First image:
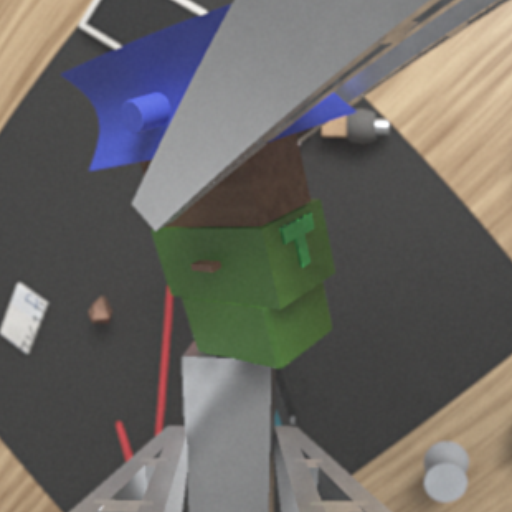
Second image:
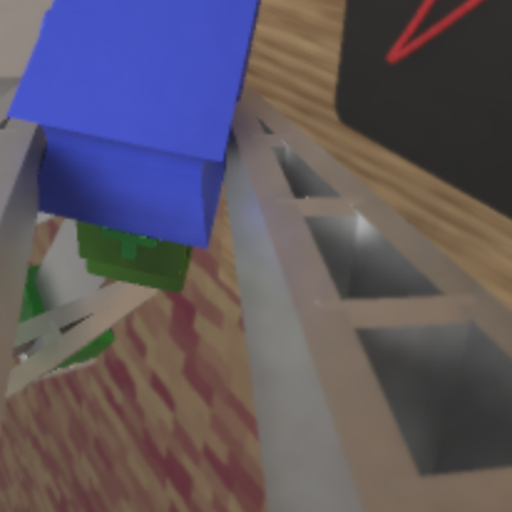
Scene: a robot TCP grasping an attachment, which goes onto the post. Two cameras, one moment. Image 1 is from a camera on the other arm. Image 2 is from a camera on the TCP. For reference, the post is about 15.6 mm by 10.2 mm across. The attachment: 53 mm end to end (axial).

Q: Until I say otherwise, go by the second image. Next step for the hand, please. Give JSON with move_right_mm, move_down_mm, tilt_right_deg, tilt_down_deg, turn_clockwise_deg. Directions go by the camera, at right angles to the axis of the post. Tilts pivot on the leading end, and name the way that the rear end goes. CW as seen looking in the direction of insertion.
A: {"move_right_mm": -0.4, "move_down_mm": -6.5, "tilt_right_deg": 14, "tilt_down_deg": 7, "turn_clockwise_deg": -36}

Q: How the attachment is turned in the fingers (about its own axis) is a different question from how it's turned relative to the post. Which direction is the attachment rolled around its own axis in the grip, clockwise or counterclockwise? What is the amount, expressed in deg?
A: Clockwise, 13°

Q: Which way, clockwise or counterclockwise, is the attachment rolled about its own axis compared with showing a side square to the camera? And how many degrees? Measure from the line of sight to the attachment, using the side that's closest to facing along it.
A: Clockwise, 11°
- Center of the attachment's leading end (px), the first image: (263, 340)
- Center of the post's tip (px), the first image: (230, 349)
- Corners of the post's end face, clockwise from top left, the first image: (194, 340), (276, 343), (271, 360), (182, 356)
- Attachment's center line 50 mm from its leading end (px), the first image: (188, 52)
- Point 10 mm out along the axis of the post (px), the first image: (230, 295)
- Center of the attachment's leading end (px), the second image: (148, 227)
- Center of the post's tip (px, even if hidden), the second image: (141, 194)
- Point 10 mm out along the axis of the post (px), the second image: (159, 169)
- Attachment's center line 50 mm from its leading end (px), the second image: (158, 7)
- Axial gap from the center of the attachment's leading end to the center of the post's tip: 3 mm
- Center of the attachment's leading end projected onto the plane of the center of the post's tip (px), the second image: (144, 233)
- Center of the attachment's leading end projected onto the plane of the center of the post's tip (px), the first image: (263, 354)
